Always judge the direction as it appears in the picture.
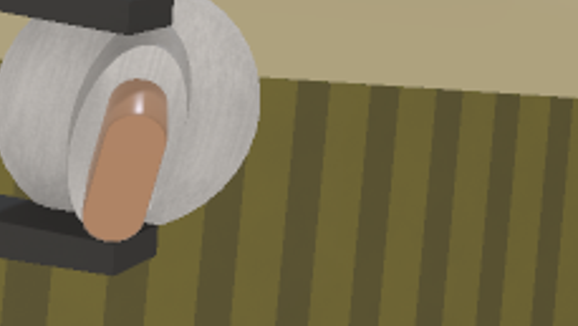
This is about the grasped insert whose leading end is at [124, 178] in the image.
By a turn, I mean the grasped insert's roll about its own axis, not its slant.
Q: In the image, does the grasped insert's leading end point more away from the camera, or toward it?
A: Toward

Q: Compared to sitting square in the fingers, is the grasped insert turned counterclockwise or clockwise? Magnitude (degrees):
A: 11 degrees clockwise
